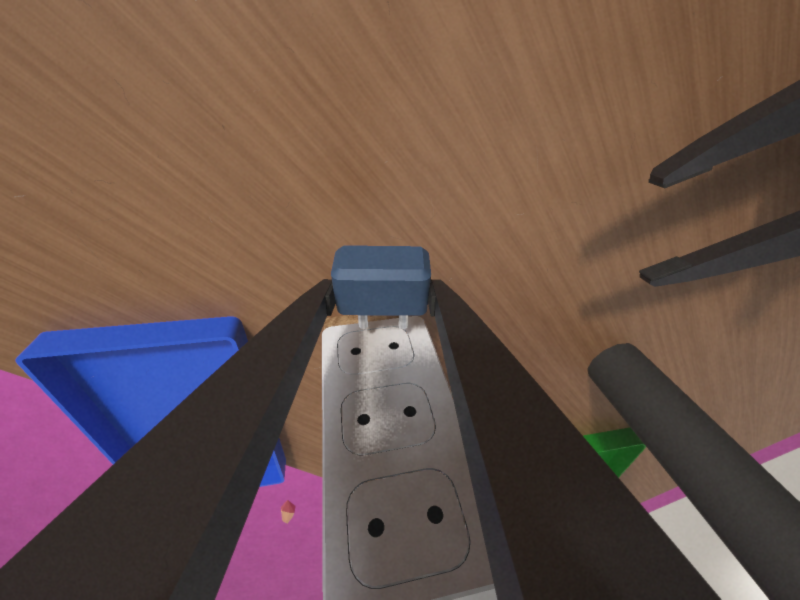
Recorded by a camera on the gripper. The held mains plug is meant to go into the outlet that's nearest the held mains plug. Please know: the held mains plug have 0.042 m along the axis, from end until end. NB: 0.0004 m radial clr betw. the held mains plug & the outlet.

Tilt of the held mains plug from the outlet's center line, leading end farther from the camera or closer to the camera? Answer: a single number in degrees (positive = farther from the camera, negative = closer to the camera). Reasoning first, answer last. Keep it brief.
If it were straight, the held mains plug would be seen about 48° from end-on
It's seen about 40° from end-on
Its rear end leans 48 - 40 = 8° closer to the camera, so its leading end points farther from the camera
Answer: 8

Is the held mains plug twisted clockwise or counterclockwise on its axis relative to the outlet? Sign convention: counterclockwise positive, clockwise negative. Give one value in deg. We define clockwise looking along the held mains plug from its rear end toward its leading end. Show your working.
Across its leading end, its midline runs from x=359, y=326 to x=407, y=326
Matched to the outlet, that would run from x=359, y=329 to x=407, y=323
So it's rolled about 10° clockwise
Answer: -10

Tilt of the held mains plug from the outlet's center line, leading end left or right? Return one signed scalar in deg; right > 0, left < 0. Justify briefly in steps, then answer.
Leading end at x=383, y=326
30 mm back along its center line: x=382, y=279
If it were straight, that would be at x=380, y=273
The difference has a component of 1.0 px right
At about 2.39 px/mm, that's 1.0 / 2.39 = 0.4 mm
Its rear end leans asin(0.4 / 30) = 1° that way, so its leading end points left
Answer: -1

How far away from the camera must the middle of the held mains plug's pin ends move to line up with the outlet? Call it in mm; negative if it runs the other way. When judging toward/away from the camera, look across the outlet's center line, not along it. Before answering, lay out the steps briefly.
Leading end at x=383, y=326, outlet at x=375, y=348
Gap along the axis ≈ 12.8 mm
Pushed straight in, it lands at x=384, y=345
Its miss has a component of 2.5 px farther from the camera
Scale that way ≈ 1.43 px/mm
Offset = 2.5 / 1.43 = 1.7 mm
Answer: -1.7

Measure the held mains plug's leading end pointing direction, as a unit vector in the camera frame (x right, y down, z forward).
[-0.02, 0.70, 0.71]

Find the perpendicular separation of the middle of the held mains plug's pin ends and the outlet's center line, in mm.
5.1
